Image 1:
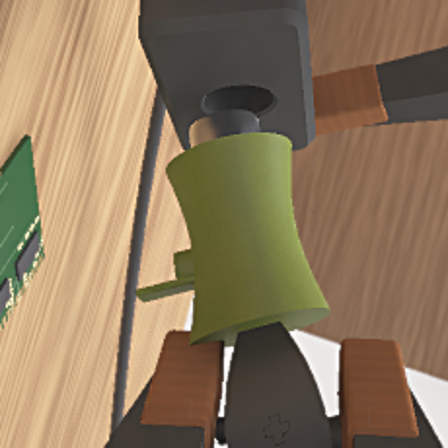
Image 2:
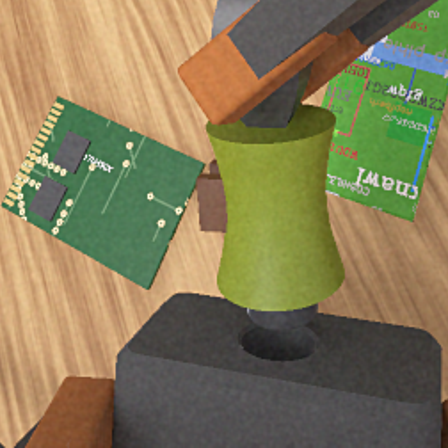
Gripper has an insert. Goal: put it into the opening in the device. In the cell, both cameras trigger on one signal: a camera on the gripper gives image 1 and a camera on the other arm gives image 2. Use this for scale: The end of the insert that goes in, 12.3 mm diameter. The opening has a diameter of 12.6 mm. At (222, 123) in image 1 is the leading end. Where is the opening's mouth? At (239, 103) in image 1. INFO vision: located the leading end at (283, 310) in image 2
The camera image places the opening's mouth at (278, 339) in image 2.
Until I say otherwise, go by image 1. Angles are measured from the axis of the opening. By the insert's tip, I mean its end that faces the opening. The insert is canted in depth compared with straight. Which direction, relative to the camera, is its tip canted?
Toward the camera
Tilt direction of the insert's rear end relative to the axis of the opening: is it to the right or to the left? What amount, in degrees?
right, 8.4°
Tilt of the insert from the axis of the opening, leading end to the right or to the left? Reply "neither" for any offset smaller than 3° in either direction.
left
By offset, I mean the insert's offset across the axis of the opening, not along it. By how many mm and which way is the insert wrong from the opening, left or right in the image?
3 mm left
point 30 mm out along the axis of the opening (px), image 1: (246, 280)
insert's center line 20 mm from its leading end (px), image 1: (244, 239)
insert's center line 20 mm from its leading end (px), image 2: (275, 198)
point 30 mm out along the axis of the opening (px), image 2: (287, 159)
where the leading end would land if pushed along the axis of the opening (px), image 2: (282, 330)
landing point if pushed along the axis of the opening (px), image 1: (222, 105)
